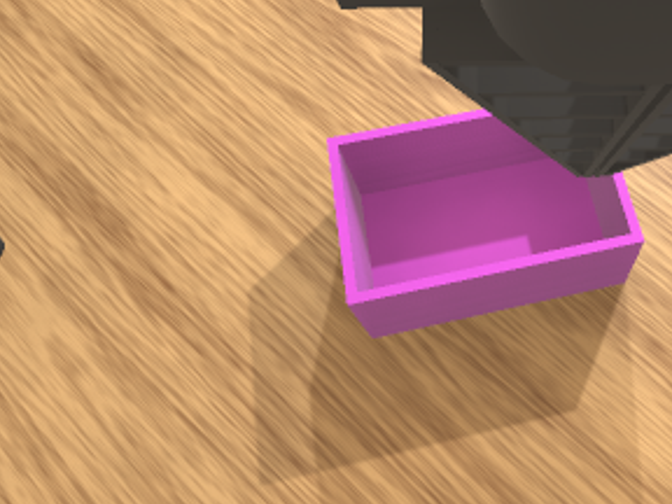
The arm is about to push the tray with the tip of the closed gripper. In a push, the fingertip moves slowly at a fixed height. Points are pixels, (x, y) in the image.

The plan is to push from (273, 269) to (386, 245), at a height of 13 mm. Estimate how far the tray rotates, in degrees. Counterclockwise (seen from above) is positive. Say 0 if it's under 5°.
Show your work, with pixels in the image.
In the image, it goes mostly right.
The center of mass is at (483, 218). Projected to the push's height, it's at (483, 225).
The push's line passes through the center of mass.
Pushing right, through the center of mass, slides it with almost no turn.
Answer: 0
